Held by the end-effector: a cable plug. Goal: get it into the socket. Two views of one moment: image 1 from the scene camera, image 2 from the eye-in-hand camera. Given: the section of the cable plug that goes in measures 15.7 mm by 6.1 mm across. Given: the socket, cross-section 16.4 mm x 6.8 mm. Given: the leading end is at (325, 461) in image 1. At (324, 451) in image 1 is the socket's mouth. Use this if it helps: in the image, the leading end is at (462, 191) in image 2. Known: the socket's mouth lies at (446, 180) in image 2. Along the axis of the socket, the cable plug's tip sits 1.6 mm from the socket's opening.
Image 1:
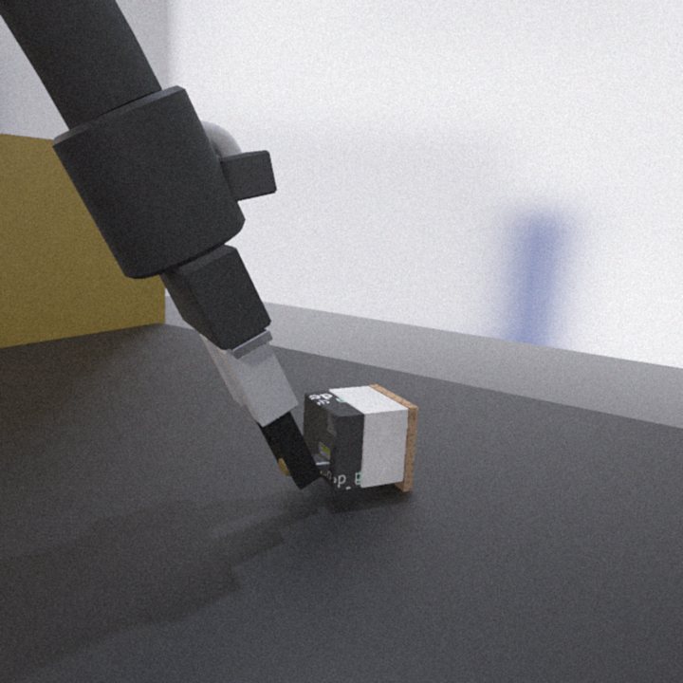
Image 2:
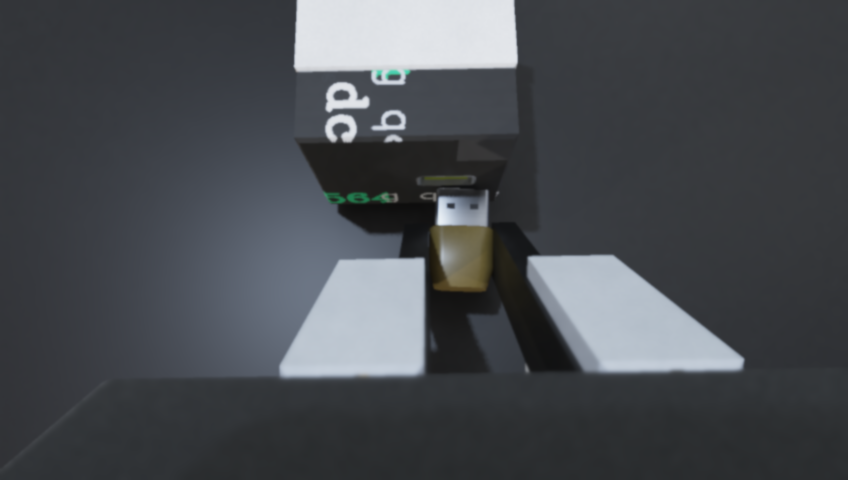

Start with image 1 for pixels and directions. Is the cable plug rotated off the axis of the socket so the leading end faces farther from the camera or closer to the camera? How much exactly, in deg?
closer, 3°
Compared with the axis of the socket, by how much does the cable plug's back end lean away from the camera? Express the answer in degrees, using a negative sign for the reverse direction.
3
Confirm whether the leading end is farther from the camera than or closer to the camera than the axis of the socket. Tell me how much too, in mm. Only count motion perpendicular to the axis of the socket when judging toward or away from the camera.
closer, 2 mm
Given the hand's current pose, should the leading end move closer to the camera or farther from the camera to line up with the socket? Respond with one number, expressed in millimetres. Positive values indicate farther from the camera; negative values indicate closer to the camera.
2
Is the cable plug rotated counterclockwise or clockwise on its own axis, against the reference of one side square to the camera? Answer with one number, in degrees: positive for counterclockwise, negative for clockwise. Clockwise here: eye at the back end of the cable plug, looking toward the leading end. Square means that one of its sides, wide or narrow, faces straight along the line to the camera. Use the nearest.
-24
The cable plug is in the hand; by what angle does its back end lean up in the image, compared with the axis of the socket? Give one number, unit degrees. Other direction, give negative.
1
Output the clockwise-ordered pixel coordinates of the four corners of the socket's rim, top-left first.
(319, 441), (330, 450), (329, 460), (319, 451)
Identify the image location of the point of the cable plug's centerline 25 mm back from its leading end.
(288, 466)
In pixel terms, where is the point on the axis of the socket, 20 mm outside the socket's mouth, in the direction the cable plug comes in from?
(296, 454)
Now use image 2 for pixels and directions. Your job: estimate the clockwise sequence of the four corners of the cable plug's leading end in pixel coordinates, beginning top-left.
(436, 187), (489, 189), (487, 196), (436, 194)
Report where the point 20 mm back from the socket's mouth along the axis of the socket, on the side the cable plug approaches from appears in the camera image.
(447, 247)
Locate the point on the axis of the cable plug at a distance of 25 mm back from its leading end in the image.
(460, 274)
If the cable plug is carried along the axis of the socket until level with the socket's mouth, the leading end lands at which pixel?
(462, 186)
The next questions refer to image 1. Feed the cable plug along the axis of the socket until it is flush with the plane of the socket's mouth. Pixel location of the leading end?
(327, 461)
